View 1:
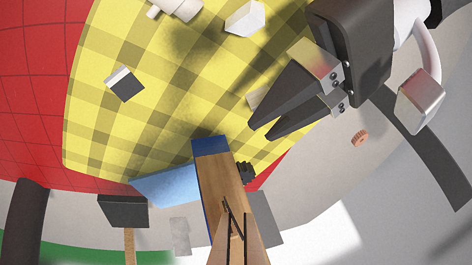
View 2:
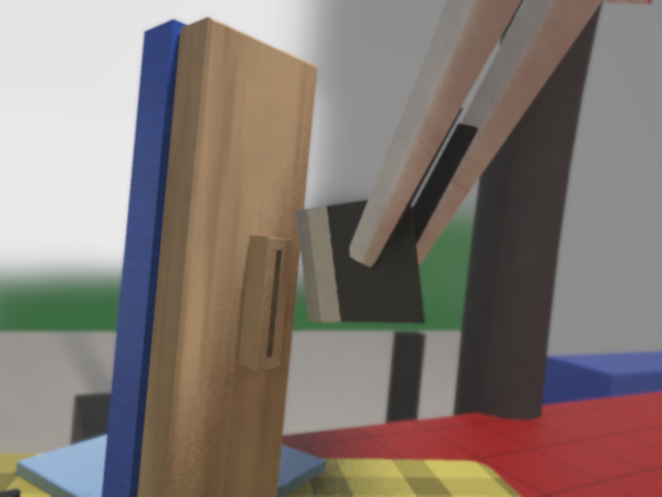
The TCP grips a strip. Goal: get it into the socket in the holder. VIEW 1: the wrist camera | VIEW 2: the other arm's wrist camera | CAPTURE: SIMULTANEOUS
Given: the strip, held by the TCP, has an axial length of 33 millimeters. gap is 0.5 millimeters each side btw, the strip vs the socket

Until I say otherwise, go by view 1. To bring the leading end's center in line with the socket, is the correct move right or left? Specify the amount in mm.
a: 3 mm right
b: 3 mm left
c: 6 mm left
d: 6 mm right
c
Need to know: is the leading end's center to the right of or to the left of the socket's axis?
right
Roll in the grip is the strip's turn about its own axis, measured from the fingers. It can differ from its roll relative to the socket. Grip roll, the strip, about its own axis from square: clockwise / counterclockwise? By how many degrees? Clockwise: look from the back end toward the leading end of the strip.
26° counterclockwise
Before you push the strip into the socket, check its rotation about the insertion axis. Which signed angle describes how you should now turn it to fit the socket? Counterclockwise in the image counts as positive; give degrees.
-9°
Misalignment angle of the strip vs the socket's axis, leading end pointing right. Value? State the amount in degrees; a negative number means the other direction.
+3
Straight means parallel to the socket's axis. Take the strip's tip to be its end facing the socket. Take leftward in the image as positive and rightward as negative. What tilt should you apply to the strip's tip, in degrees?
3°
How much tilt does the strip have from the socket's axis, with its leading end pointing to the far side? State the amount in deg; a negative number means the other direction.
+10
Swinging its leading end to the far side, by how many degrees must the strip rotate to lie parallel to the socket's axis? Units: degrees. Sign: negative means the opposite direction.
-10
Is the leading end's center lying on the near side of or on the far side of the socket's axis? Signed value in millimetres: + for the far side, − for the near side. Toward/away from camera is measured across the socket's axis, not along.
-10
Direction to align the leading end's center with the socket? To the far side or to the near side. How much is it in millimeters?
10 mm to the far side
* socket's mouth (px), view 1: (227, 216)
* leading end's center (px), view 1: (234, 224)
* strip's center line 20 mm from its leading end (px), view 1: (234, 220)
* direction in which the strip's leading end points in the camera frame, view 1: [0.00, 0.57, 0.82]
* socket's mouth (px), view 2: (275, 303)
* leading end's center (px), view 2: (303, 266)
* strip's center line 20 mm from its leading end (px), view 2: (368, 261)
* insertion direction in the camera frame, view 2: [-0.73, -0.08, 0.68]
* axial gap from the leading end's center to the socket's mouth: 13 mm
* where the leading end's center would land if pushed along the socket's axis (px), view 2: (272, 261)
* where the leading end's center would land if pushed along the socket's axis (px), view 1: (233, 228)
